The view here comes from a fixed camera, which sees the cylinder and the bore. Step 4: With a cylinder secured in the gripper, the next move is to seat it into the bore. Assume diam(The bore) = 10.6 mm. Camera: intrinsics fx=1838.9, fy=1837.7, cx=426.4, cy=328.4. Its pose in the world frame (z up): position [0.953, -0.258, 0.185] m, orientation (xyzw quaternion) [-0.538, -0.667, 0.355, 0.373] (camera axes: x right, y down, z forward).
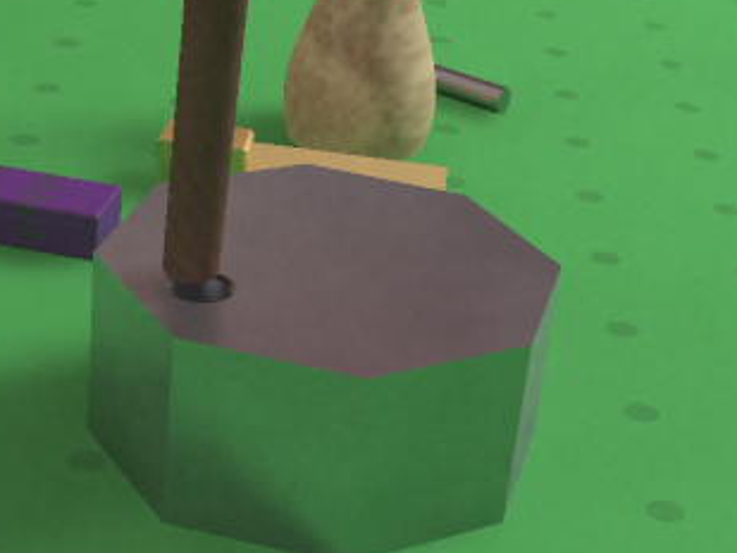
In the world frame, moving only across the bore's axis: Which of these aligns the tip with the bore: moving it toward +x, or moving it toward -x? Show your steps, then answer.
Move to the right ≈ 1.9 mm, along [-0.22, 0.97, 0.00]
Move away from the viewer ≈ -3.6 mm, along [-0.97, -0.22, 0.00]
x: 1.9 × -0.22 + -3.6 × -0.97 = 3.1 mm
Answer: +x

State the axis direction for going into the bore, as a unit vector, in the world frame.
[0.00, 0.00, -1.00]

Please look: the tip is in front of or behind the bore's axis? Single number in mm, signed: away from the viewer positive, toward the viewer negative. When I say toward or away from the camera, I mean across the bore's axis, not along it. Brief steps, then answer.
Tip at (190, 271), bore at (200, 286)
Gap along the axis ≈ 0.9 mm
Pushed straight in, it lands at (190, 276)
Its miss has a component of 9.5 px away from the viewer
Scale that way ≈ 2.62 px/mm
Offset = 9.5 / 2.62 = 3.6 mm
Answer: 3.6

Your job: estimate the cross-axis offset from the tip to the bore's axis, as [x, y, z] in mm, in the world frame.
[3.1, 2.7, 0.0]

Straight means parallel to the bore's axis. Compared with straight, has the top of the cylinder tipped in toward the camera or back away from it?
It has tipped 11 degrees in toward the camera.

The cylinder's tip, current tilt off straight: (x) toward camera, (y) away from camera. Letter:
y

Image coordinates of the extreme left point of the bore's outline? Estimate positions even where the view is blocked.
(169, 284)

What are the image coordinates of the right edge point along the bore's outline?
(231, 288)

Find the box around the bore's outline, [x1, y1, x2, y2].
[169, 272, 231, 300]

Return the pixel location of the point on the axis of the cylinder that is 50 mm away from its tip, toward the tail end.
(213, 24)

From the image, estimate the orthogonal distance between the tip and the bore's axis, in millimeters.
4.1 mm
